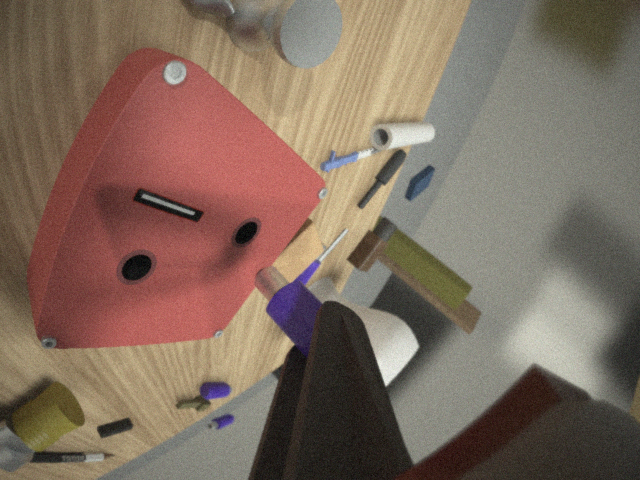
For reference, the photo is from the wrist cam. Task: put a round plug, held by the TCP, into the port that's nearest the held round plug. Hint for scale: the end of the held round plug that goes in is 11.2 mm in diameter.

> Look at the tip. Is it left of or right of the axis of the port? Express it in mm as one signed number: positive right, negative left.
-6.9
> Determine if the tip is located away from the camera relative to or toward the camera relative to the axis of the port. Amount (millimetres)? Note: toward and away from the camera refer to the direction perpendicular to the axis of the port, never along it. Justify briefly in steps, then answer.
Tip at (262, 273), port at (246, 232)
Gap along the axis ≈ 16.7 mm
Pushed straight in, it lands at (239, 248)
Its miss has a component of 6.0 px away from the camera
Scale that way ≈ 1.34 px/mm
Offset = 6.0 / 1.34 = 4.5 mm
=> 4.5 mm away
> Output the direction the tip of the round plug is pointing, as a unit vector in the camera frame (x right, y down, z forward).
[-0.68, -0.62, 0.40]
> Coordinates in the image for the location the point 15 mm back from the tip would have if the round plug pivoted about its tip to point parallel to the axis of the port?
(286, 298)
